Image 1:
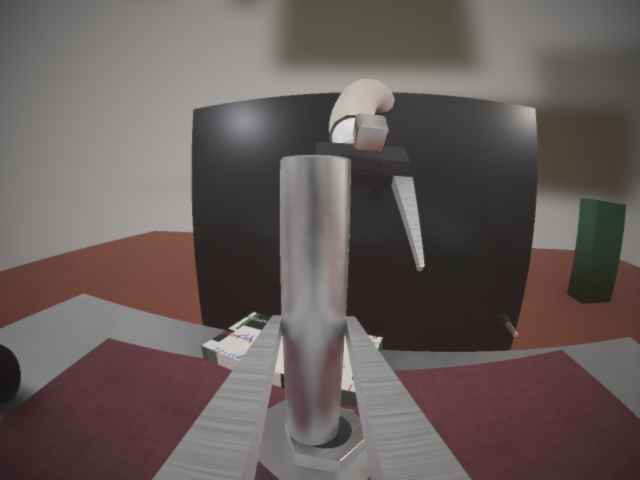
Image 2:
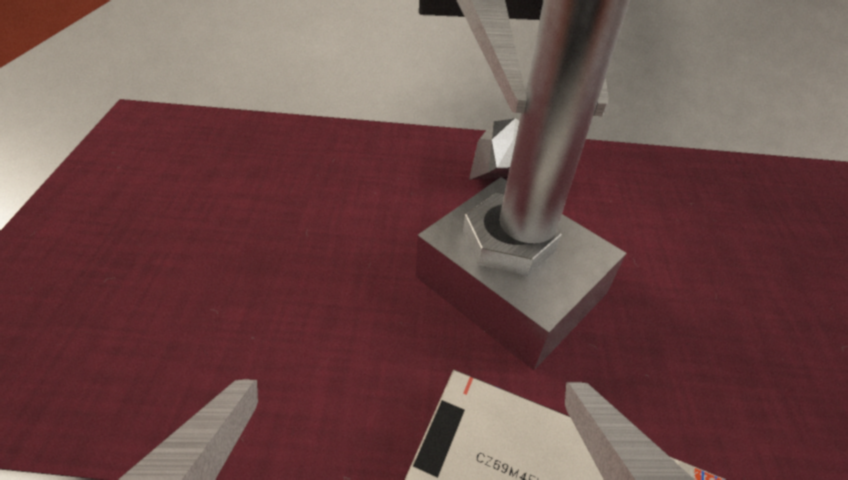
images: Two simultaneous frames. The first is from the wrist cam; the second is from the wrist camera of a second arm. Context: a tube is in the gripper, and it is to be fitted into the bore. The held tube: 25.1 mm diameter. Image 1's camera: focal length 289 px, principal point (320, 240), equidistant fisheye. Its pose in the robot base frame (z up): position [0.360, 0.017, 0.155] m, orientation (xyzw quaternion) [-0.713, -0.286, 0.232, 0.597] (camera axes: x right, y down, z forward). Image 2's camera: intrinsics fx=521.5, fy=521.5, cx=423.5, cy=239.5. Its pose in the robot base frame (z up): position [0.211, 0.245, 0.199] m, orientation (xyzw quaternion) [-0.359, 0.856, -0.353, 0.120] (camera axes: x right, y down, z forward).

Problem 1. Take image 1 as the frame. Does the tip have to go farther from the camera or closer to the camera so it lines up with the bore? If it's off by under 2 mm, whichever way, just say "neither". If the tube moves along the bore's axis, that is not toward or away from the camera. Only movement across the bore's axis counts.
neither
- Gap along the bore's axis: 1.7 mm
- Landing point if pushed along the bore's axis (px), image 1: (312, 428)
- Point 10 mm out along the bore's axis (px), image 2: (516, 206)
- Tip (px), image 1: (312, 426)
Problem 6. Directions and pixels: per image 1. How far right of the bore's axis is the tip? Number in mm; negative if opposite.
-6.4
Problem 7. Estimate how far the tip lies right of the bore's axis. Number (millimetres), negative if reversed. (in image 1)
-6.4
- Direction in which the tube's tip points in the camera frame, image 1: [-0.02, 0.98, 0.18]
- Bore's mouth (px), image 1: (325, 429)
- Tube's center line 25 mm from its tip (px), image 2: (539, 178)
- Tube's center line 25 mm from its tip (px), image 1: (313, 390)
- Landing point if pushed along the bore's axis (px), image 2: (527, 225)
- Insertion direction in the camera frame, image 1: [-0.01, 0.98, 0.18]
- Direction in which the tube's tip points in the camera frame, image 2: [-0.04, 0.69, 0.72]
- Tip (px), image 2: (528, 222)
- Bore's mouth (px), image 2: (512, 223)
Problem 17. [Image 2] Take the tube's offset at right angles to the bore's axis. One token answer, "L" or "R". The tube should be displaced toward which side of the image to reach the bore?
L
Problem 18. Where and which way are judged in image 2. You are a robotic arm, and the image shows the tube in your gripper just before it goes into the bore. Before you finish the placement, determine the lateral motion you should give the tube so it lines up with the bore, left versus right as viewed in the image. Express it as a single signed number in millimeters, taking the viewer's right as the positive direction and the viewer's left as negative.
-6.3 mm
